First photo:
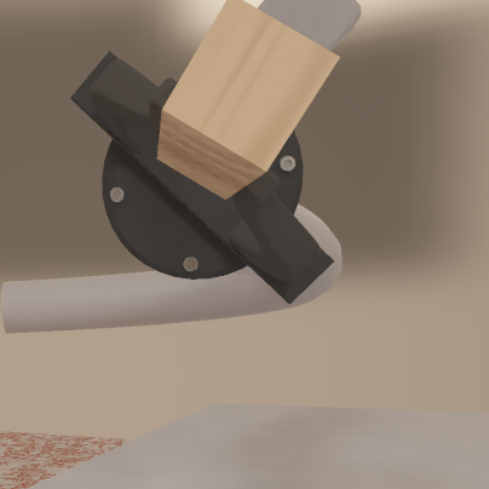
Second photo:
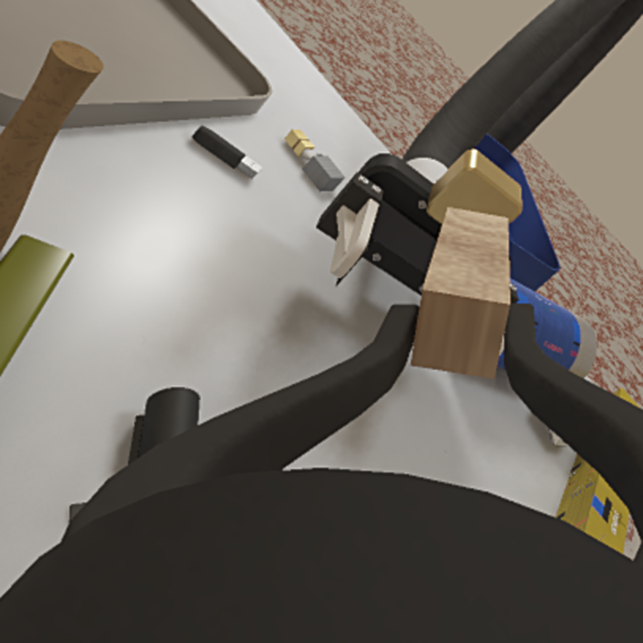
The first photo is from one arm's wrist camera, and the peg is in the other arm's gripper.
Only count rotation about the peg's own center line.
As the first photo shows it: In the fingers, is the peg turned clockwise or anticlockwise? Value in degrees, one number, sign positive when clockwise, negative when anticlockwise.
-12
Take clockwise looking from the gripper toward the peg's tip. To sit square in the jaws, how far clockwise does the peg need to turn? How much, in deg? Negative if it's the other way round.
-12
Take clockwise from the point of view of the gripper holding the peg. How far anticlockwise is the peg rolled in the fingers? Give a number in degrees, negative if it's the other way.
-12
